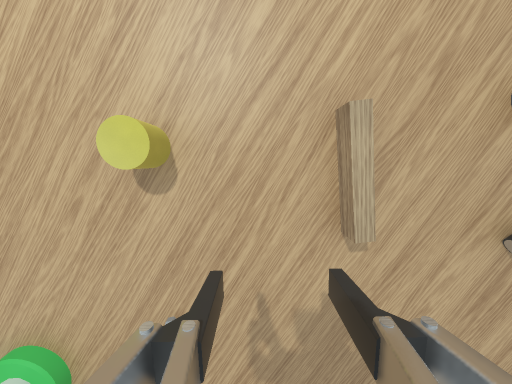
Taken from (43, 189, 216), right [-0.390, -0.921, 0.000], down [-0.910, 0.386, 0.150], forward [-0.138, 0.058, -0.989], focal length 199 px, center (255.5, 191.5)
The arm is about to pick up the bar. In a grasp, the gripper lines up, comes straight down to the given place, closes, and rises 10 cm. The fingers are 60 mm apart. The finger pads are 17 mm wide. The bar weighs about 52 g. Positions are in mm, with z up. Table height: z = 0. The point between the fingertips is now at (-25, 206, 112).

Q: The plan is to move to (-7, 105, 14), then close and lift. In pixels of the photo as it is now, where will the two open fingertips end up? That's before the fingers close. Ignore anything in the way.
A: (321, 175) and (380, 174)

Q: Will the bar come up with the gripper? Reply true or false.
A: true

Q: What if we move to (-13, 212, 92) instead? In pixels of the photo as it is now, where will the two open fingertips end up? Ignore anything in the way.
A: (212, 254) and (302, 252)

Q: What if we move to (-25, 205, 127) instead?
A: (219, 301) and (339, 299)

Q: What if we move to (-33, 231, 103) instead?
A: (194, 301) and (289, 299)

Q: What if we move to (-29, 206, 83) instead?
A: (232, 265) and (316, 263)
